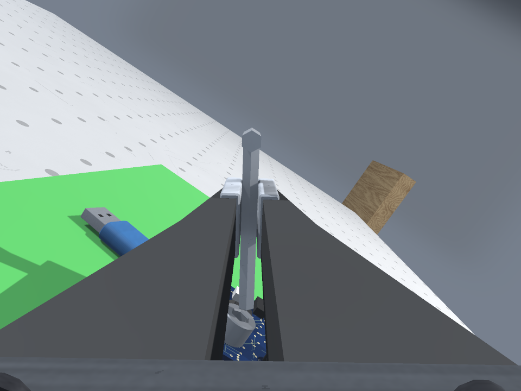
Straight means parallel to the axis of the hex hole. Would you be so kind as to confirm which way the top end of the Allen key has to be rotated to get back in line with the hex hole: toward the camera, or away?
Away

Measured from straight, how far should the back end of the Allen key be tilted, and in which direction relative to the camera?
8°, away from the camera

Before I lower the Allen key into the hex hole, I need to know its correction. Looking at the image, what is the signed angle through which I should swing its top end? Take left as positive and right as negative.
-30°

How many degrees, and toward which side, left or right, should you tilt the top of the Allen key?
30 degrees, right

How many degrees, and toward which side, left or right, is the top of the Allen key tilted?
30 degrees, left
